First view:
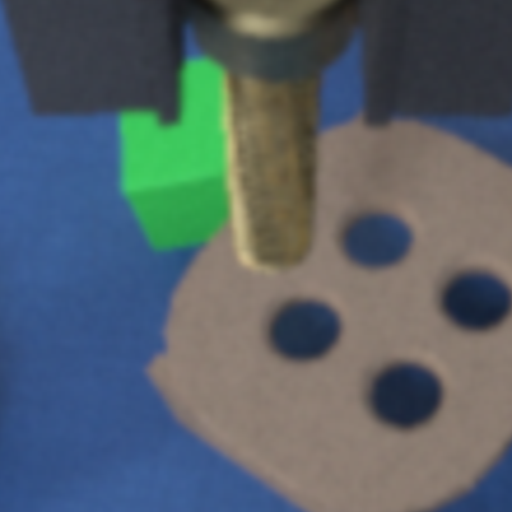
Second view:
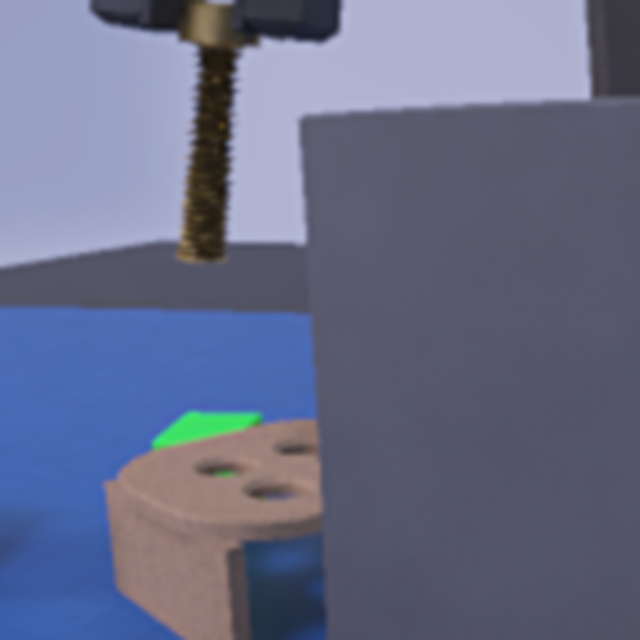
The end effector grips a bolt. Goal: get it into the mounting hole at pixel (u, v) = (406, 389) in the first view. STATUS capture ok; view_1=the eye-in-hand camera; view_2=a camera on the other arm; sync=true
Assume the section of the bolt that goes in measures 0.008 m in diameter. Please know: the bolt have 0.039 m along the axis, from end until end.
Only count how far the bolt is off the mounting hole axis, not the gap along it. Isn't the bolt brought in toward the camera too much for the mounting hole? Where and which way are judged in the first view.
No
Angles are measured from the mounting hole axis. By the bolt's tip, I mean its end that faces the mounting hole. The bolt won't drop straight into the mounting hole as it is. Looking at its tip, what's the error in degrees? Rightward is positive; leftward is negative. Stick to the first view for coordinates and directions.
-9°
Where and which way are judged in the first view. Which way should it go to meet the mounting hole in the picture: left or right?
Right
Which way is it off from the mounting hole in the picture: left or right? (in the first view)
Left
